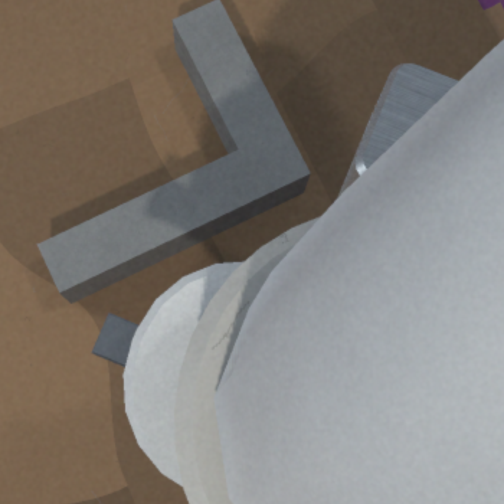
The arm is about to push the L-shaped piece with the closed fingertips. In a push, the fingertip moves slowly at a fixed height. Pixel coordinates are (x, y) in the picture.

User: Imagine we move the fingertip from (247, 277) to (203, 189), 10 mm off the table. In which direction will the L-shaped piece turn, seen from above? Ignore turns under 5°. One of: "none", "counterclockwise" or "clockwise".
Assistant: none
